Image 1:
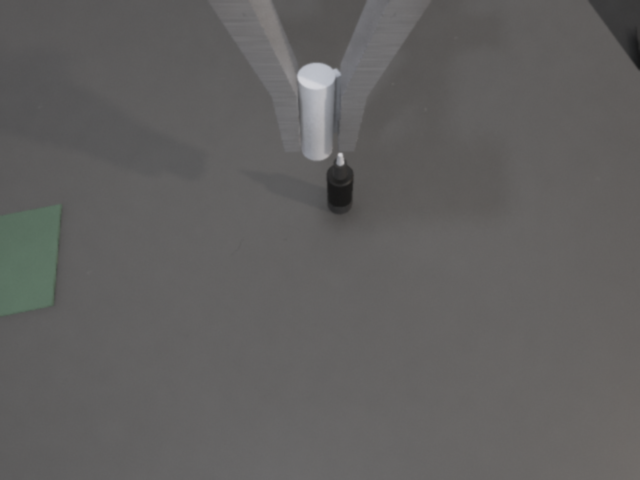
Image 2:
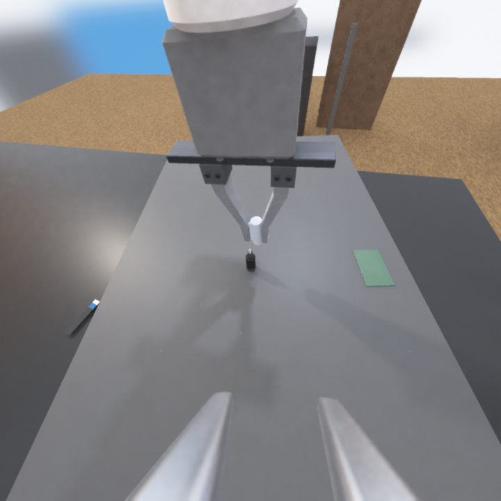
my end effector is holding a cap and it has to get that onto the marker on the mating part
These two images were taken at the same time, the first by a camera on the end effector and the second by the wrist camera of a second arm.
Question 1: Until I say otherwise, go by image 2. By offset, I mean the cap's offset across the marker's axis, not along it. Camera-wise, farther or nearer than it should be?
Farther
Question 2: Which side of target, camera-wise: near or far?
Far.
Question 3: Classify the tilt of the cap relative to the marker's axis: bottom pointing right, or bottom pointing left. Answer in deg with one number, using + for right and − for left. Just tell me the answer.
+3
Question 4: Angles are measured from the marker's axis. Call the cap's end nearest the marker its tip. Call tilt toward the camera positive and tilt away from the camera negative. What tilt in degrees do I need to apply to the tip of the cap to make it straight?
+2°
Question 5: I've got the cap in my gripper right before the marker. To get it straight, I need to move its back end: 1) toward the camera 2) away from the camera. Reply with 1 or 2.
2
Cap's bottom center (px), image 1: [317, 149]
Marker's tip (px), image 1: [340, 154]
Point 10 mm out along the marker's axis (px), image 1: [340, 138]
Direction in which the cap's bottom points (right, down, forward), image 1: [0.00, 0.47, 0.89]
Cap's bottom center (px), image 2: [258, 241]
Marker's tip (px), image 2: [249, 249]
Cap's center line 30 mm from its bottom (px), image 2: [256, 222]
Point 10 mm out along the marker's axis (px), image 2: [249, 244]
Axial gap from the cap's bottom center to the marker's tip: 10.3 mm
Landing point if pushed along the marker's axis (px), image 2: [258, 247]
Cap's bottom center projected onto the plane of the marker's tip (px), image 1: [318, 165]
